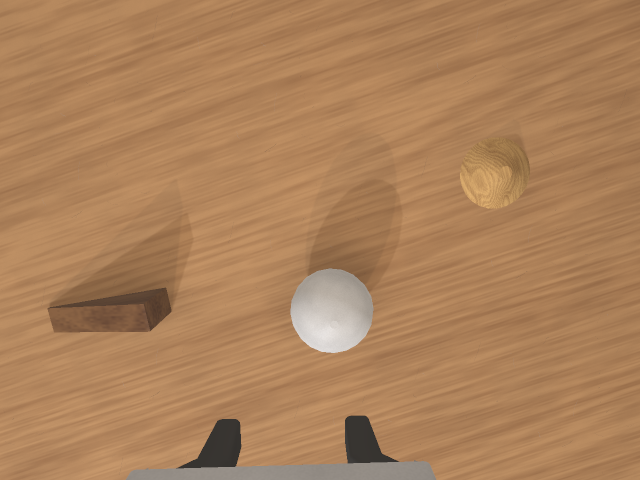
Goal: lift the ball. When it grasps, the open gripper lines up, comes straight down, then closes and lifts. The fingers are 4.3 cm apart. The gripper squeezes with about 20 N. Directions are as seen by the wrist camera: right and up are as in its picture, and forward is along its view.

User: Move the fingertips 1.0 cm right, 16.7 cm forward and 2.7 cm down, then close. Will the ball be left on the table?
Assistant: Yes

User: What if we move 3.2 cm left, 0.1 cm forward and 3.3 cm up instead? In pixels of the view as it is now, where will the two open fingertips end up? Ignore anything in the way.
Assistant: [164, 353] and [268, 351]

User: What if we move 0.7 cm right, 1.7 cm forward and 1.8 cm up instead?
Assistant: [264, 377] and [358, 375]
